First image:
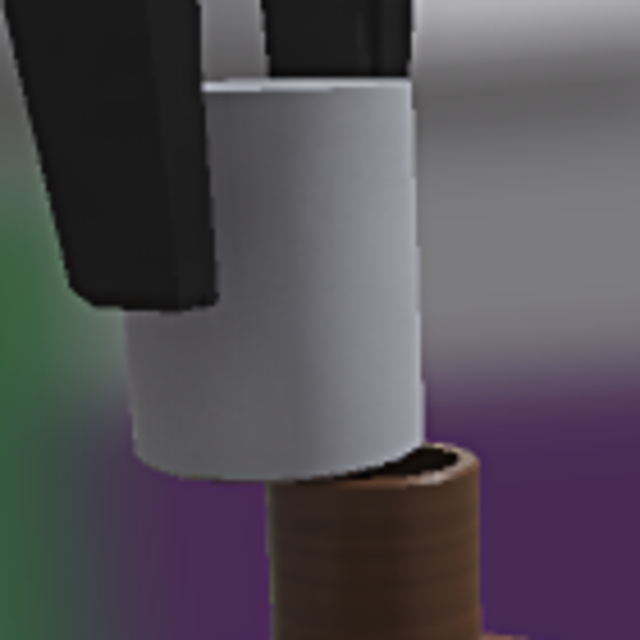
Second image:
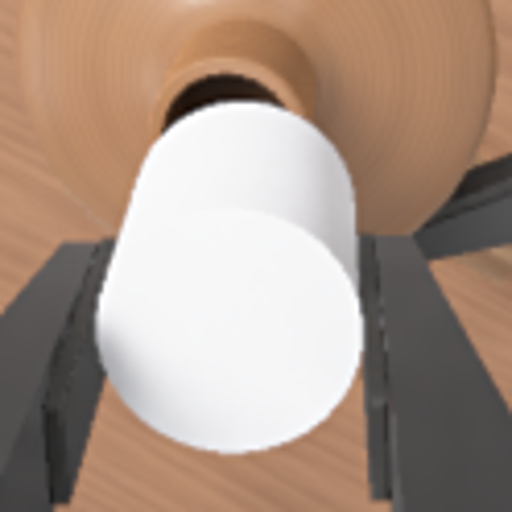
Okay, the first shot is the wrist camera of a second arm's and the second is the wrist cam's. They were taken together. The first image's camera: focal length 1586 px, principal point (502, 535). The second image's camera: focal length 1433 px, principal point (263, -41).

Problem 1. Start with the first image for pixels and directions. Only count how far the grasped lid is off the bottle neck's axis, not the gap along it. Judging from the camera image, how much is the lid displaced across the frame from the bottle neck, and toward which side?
6.4 mm toward the left

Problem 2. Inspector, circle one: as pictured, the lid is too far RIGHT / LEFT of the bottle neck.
Left

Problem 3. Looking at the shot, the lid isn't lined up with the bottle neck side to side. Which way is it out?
Left

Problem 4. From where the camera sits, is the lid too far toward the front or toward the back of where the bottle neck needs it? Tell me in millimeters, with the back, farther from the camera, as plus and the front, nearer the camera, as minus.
+2.0 mm

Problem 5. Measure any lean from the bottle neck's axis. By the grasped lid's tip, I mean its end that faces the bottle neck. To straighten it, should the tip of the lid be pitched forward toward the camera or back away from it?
The tip should be pitched forward toward the camera.

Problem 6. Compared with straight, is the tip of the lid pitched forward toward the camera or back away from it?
The tip is pitched back away from the camera.
